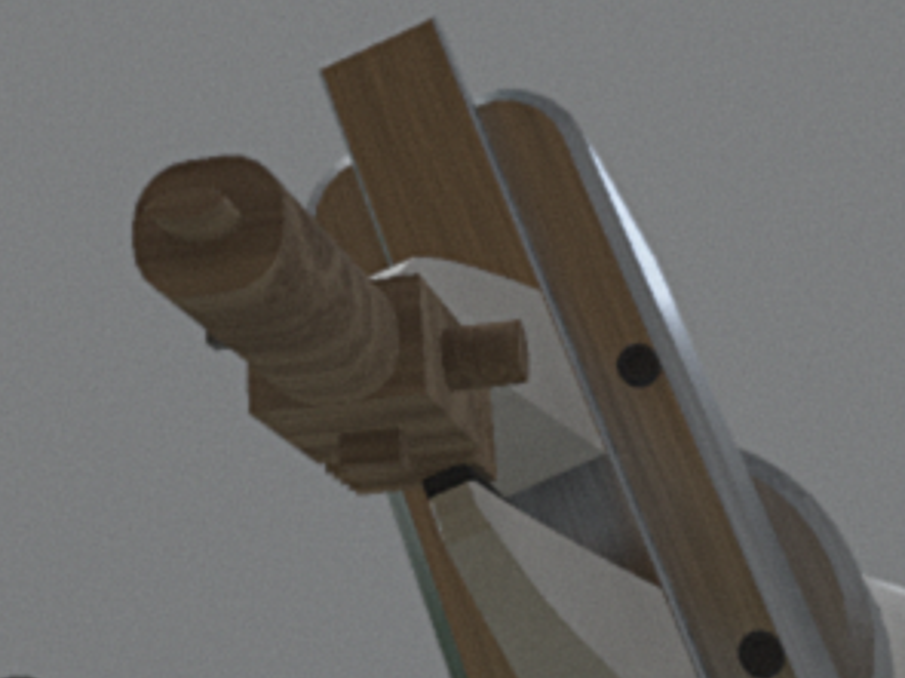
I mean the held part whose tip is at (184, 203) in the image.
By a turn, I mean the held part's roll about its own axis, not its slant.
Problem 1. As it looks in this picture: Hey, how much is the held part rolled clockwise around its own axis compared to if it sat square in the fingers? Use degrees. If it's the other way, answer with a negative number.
+17
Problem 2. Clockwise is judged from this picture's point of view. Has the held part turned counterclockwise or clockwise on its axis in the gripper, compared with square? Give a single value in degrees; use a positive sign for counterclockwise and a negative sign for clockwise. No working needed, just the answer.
-17
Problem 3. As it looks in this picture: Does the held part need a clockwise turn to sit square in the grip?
no
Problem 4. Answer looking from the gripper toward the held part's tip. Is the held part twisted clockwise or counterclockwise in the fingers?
counterclockwise
